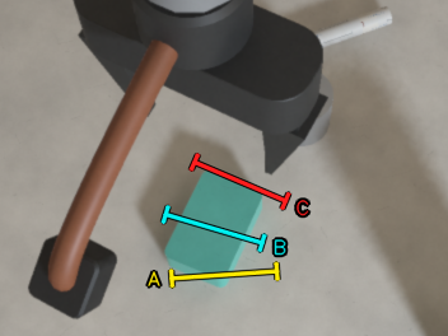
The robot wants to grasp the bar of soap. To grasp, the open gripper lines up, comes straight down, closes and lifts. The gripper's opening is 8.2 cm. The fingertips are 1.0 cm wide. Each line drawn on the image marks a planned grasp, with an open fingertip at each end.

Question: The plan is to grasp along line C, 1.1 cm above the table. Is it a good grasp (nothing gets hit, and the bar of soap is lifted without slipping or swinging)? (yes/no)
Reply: no
